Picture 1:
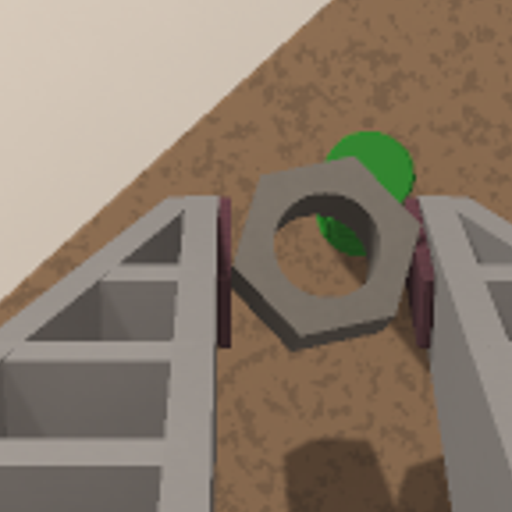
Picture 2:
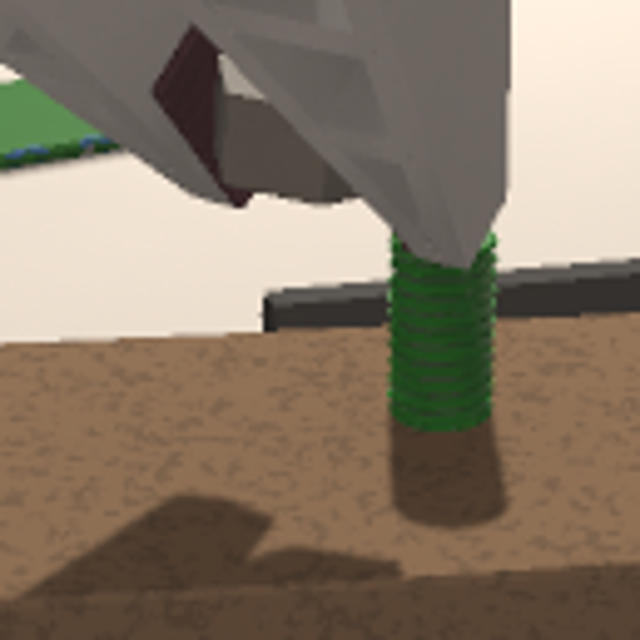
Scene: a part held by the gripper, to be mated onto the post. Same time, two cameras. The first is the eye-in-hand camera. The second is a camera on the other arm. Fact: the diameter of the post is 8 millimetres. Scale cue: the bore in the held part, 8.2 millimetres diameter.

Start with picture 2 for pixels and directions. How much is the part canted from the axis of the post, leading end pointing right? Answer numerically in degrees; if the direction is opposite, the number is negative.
-4

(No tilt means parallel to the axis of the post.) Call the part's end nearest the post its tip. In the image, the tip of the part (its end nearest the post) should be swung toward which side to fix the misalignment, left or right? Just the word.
right

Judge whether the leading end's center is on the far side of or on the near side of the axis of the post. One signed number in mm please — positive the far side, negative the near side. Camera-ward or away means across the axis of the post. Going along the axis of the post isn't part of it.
-5

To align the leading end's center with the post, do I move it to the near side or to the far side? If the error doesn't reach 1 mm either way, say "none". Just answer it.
far side

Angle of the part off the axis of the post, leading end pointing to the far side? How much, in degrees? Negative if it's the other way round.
+2

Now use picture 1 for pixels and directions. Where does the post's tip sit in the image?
[369, 173]

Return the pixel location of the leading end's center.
[316, 265]

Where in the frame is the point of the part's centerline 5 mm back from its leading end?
[324, 250]

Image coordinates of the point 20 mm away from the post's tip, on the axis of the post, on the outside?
[389, 99]

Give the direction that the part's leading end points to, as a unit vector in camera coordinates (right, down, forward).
[-0.08, 0.24, 0.97]

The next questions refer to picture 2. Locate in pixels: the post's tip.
[443, 234]

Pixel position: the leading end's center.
[309, 167]

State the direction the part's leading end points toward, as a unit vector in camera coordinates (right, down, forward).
[-0.05, 0.92, 0.38]

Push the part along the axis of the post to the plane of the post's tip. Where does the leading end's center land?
[309, 259]

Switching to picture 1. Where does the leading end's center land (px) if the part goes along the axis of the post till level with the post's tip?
[313, 284]

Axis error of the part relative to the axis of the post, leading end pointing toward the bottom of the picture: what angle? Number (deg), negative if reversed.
0

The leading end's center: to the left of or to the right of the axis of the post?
left

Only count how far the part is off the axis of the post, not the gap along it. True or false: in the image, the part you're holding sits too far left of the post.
True

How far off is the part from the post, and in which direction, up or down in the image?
10 mm down
